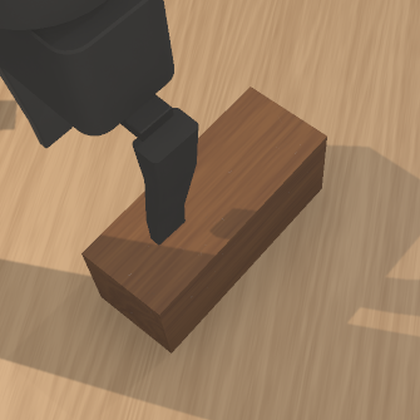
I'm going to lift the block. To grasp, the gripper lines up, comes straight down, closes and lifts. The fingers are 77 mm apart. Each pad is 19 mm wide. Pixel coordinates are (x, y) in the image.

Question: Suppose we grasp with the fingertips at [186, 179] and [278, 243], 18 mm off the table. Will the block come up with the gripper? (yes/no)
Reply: yes
